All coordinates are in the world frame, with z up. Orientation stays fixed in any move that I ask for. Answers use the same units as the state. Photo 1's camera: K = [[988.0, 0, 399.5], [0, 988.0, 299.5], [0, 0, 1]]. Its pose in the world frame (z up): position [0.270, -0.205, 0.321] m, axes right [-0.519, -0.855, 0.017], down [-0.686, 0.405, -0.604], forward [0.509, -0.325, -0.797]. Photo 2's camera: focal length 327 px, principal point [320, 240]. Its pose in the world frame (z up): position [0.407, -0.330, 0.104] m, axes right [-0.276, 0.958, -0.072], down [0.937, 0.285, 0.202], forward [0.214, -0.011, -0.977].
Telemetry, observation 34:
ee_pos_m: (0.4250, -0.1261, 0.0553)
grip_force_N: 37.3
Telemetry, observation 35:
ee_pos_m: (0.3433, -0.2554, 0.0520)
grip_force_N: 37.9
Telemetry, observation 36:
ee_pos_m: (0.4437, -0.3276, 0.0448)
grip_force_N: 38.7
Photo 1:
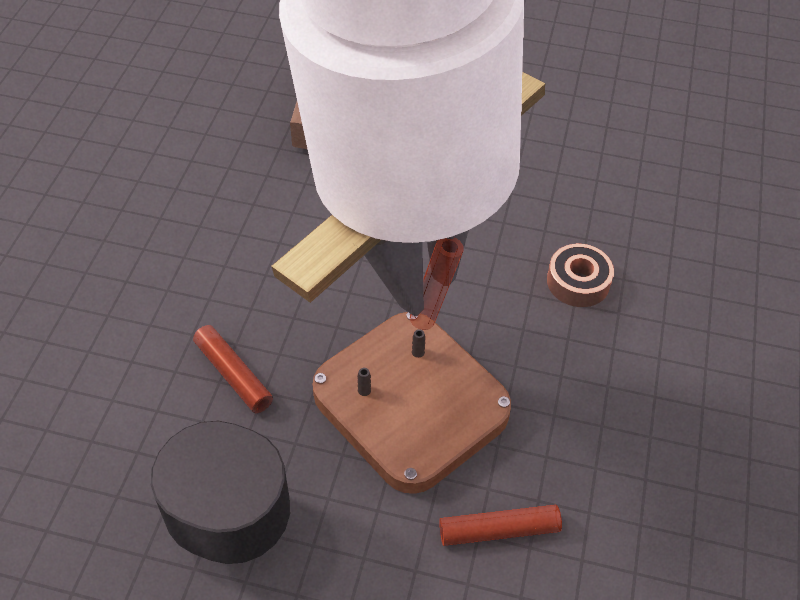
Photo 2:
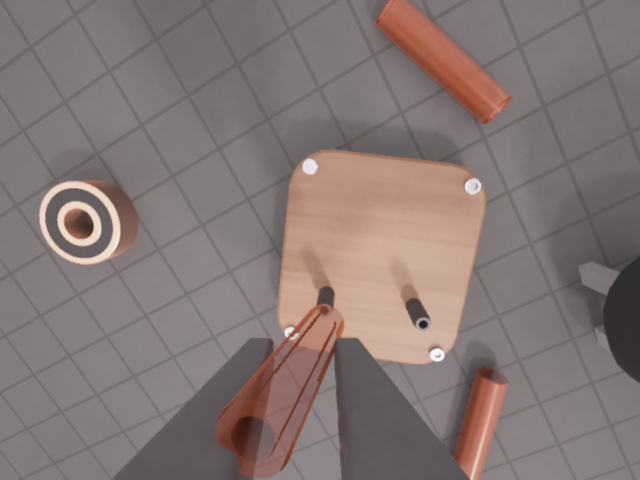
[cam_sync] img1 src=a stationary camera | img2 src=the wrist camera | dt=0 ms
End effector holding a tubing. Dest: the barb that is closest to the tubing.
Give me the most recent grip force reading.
38.7 N
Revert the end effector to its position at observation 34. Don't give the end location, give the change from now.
(-0.0187, 0.2015, 0.0105)
